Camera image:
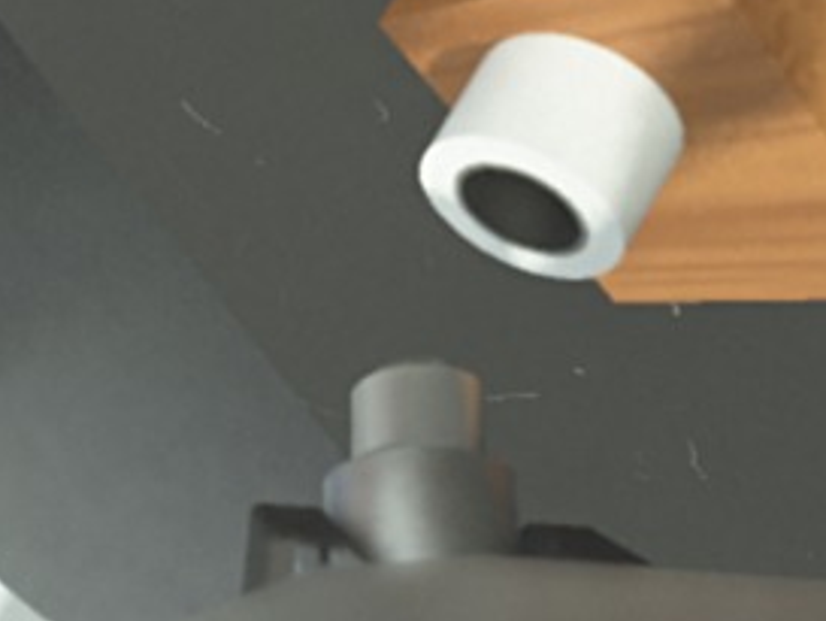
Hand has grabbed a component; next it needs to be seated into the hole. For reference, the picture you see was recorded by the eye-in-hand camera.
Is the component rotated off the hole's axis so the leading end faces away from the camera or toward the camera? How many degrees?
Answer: away, 9°
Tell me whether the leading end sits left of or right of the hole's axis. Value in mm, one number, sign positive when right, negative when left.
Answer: -0.3
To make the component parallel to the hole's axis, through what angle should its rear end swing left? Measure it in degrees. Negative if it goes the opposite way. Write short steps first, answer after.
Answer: Leading end at [417, 377]
20 mm back along its center line: [419, 535]
If it were straight, that would be at [333, 518]
The difference has a component of 82.2 px right
At about 8.81 px/mm, that's 82.2 / 8.81 = 9.3 mm
Its rear end leans asin(9.3 / 20) = 28° that way, so its leading end points left
So: +28
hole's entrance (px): [519, 210]
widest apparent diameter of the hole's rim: 133 px
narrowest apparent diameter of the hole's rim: 67 px
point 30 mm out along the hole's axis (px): [397, 416]
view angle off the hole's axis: 61°
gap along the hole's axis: 24.1 mm
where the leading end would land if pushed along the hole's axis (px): [514, 214]
